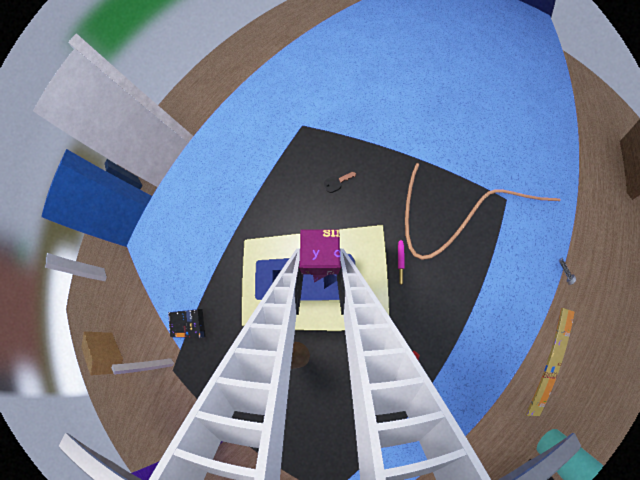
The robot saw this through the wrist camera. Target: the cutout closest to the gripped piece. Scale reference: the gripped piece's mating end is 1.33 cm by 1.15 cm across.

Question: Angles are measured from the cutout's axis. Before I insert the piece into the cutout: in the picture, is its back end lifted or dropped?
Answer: Lifted
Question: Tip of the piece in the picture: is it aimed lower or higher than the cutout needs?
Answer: lower
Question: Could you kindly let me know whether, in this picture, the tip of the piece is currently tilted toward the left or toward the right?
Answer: The tip is tilted toward the left.
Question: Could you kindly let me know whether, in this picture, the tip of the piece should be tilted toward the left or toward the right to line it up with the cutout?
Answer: The tip should be tilted toward the right.
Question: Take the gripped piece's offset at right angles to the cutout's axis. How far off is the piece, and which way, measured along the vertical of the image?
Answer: 1.7 mm toward the top
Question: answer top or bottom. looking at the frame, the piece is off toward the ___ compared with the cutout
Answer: top
